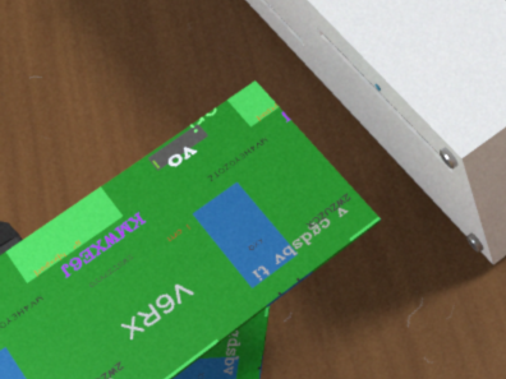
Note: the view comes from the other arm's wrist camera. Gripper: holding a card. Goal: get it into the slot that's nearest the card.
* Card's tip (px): (316, 147)
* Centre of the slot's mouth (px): (382, 97)
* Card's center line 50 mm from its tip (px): (131, 280)
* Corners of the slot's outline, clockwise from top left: (318, 29), (449, 165), (451, 171), (321, 35)
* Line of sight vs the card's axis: 84 degrees
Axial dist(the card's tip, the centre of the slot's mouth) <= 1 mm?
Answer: No
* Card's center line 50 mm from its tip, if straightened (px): (128, 276)
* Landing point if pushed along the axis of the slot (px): (386, 99)
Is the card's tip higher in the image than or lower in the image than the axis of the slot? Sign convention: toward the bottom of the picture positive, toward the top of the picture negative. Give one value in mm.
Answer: 0.9
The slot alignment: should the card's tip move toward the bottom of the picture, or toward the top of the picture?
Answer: Up
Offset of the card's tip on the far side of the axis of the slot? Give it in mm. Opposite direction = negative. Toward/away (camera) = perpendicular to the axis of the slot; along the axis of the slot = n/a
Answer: -2.2
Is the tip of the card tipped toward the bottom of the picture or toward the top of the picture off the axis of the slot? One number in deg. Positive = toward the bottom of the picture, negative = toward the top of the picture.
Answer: -1
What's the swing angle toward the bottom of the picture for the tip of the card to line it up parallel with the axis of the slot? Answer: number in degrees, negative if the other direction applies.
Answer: 1
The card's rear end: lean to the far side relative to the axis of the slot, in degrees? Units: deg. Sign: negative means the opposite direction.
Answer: 2
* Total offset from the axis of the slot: 2.4 mm
